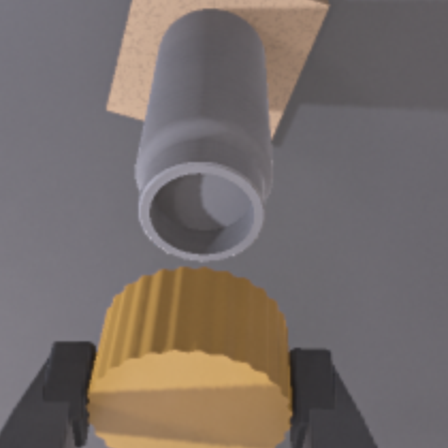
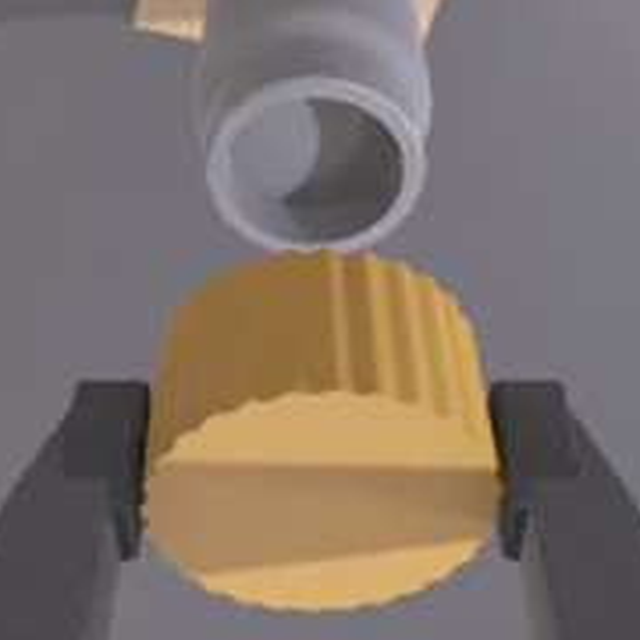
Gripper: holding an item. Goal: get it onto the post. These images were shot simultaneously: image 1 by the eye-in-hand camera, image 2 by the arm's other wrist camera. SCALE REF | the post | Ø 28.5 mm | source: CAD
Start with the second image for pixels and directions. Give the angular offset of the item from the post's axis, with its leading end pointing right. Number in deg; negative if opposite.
-1.2
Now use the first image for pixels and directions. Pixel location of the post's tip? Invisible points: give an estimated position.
(202, 216)
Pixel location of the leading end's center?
(196, 333)
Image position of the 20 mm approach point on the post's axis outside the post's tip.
(198, 279)
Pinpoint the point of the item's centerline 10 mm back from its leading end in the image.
(192, 377)
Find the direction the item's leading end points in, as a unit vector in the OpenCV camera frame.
[0.02, -0.64, 0.77]
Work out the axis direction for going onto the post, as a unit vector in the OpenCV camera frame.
[0.00, -0.65, 0.76]
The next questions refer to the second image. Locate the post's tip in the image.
(314, 174)
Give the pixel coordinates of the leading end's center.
(315, 367)
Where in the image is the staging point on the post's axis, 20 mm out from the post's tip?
(316, 277)
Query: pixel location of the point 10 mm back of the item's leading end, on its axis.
(319, 442)
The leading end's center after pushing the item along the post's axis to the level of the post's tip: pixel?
(311, 175)
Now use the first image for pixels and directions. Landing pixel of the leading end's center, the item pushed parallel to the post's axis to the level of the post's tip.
(203, 215)
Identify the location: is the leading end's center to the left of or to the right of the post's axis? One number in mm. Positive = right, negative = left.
+0.3
